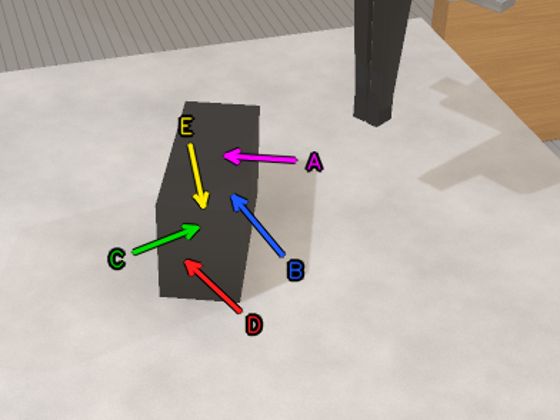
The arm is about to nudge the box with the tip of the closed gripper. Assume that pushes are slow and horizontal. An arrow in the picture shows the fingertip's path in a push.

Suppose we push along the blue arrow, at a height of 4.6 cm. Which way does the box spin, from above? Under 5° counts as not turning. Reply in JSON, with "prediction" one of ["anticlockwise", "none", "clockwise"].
{"prediction": "clockwise"}
